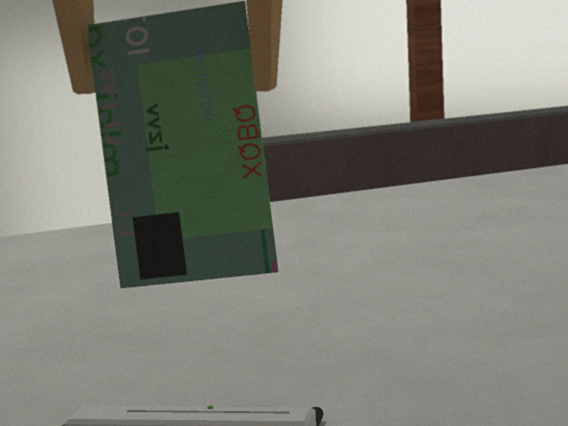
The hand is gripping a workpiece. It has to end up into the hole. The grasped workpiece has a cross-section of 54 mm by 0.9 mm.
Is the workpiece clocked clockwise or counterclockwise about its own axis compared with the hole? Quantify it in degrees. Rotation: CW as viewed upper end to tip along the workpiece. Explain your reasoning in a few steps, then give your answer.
Across its tip, its midline runs from (124, 288) to (274, 272)
Matched to the hole, that would run from (122, 288) to (276, 272)
So it's rolled about 5° clockwise
=> Clockwise, 5 degrees
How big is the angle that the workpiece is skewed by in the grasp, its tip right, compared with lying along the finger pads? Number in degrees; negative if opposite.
7
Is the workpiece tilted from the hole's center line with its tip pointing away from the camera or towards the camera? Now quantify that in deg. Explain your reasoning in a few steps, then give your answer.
If it were straight, the workpiece would be seen about 76° from end-on
It's seen about 86° from end-on
Its upper end leans 86 - 76 = 10° away from the camera, so its tip points towards the camera
=> Towards, 10 degrees
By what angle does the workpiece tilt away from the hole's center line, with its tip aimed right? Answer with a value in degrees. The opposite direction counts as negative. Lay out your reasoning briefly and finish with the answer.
Tip at (198, 280)
50 mm back along its center line: (178, 125)
If it were straight, that would be at (187, 125)
The difference has a component of 9.2 px left
At about 3.2 px/mm, that's 9.2 / 3.2 = 2.9 mm
Its upper end leans asin(2.9 / 50) = 3° that way, so its tip points right
=> 3
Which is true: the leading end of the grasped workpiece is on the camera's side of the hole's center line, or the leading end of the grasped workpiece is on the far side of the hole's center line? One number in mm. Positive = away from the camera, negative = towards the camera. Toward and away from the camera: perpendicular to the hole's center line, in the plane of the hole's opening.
0.0
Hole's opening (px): (207, 411)
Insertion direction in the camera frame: [0.04, 0.98, 0.19]
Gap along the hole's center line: 44.4 mm
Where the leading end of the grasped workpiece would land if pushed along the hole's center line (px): (207, 411)
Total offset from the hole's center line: 0.1 mm
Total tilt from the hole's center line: 10 degrees
